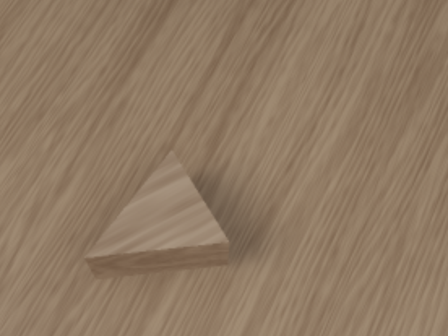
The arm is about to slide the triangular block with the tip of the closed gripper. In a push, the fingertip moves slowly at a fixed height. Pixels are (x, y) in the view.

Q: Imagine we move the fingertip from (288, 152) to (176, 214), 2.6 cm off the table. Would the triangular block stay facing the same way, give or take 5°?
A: Yes.

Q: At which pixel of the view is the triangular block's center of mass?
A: (164, 228)

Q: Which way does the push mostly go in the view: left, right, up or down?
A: left
